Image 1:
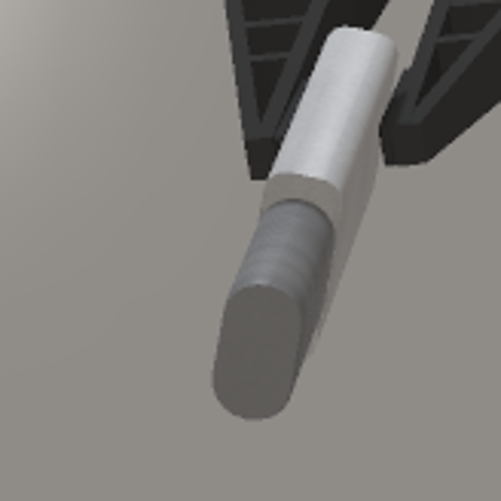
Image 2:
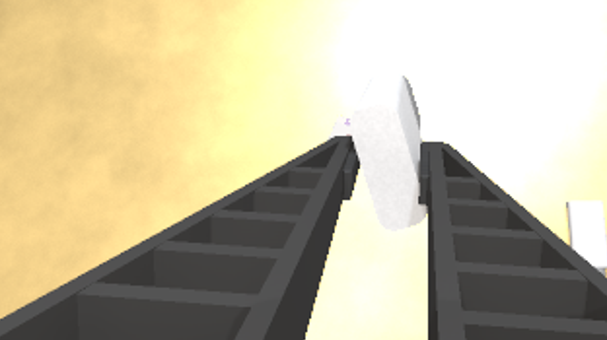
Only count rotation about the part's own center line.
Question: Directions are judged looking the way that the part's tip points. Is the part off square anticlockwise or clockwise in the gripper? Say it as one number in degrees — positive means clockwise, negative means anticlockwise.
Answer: -20
